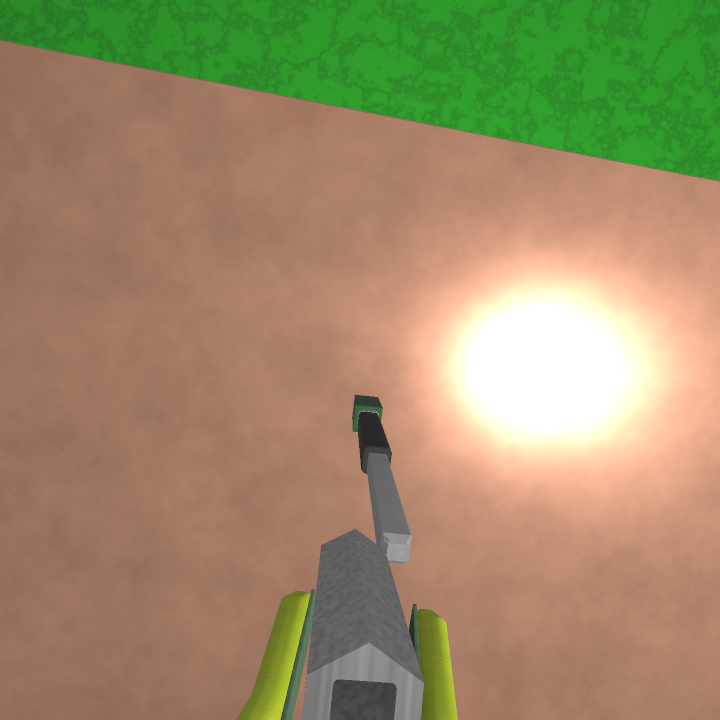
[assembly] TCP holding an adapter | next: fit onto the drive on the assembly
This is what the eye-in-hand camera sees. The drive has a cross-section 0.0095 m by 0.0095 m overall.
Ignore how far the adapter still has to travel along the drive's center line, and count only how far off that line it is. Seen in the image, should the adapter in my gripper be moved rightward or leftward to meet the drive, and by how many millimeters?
Rightward, 13.5 mm
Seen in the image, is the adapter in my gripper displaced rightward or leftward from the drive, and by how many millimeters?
Leftward, 13.5 mm
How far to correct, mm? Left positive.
-13.5 mm
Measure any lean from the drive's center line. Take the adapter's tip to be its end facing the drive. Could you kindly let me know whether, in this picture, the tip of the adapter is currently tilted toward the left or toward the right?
The tip is tilted toward the left.
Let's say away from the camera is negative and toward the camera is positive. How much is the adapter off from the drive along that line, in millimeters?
+2.4 mm
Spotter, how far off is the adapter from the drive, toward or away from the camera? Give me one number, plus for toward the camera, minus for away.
+2.4 mm
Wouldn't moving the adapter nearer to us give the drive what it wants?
No
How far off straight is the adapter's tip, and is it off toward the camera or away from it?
10°, away from the camera
